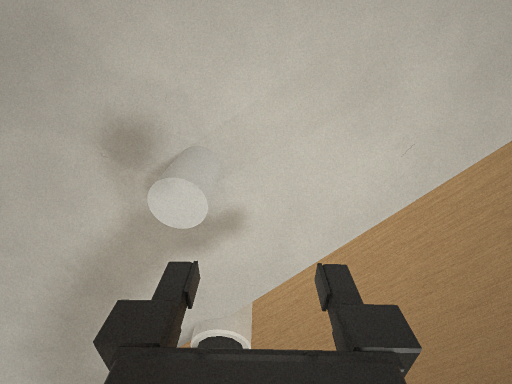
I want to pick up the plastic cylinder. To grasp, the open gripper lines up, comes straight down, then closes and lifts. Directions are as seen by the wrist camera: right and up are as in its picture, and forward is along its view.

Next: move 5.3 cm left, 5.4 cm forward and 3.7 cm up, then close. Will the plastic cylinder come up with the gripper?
Yes.

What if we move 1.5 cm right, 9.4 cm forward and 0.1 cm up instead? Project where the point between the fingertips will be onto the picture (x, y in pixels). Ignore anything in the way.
[272, 235]

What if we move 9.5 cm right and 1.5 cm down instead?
[436, 298]

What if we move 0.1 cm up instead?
[257, 267]
